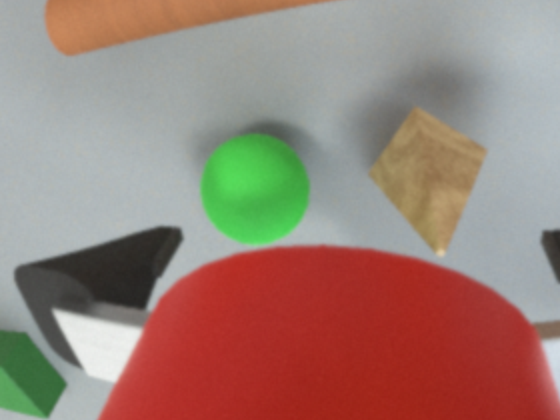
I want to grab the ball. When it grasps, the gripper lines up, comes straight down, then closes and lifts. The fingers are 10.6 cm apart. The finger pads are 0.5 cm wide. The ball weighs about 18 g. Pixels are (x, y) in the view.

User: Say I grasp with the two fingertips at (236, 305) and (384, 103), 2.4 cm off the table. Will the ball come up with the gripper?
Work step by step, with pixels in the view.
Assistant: Way in: clear.
The fingers overlap it by 0.6 cm from their tips.
They only catch its edge, so the first finger pushes it aside.
Answer: No.
